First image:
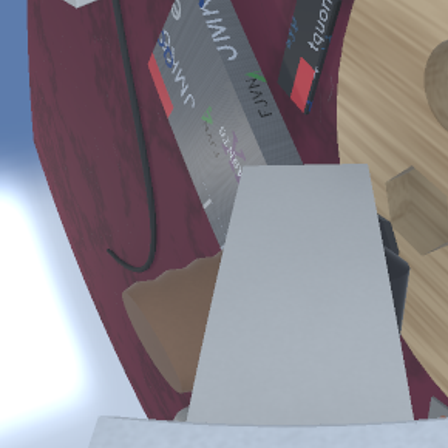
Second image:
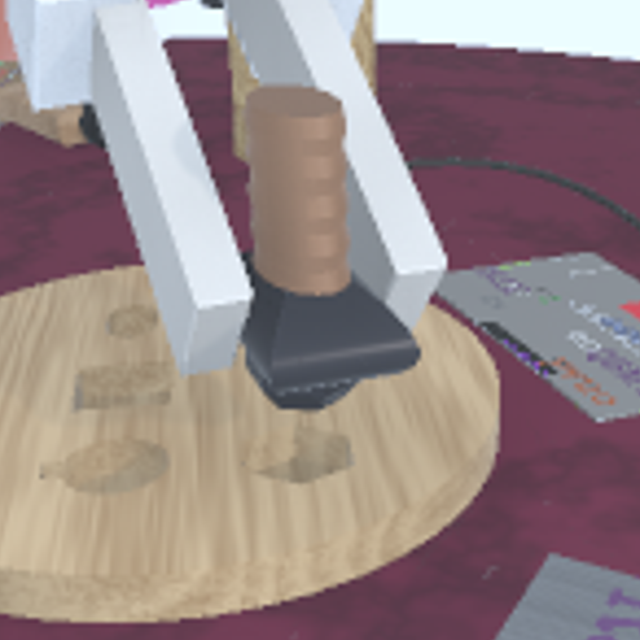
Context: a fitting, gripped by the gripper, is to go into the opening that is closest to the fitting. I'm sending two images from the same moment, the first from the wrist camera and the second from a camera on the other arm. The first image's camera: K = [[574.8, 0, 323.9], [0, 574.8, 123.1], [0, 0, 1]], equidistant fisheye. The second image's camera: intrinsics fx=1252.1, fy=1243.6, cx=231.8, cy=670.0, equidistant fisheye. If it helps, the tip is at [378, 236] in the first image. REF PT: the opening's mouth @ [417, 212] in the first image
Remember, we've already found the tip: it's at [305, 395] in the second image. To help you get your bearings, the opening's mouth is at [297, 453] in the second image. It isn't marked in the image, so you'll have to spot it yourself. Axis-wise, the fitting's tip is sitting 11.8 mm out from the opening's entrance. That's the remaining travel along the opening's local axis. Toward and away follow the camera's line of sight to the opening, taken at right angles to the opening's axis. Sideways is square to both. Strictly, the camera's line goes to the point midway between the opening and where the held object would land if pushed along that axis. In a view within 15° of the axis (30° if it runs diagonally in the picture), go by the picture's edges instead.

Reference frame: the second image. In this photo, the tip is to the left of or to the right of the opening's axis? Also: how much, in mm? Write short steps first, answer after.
Tip at [305, 395], opening at [297, 453]
Gap along the axis ≈ 11.8 mm
Pushed straight in, it lands at [308, 452]
Its miss has a component of 10.5 px right
Scale that way ≈ 5.45 px/mm
Offset = 10.5 / 5.45 = 1.9 mm
Answer: 1.9 mm right
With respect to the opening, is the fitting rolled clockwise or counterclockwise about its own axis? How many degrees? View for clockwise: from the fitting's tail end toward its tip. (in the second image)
14° counterclockwise
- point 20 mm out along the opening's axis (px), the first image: [350, 243]
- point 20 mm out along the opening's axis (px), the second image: [293, 355]
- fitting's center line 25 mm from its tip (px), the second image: [300, 266]
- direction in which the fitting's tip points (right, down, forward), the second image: [0.06, 0.77, 0.63]
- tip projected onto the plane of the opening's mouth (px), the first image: [415, 218]
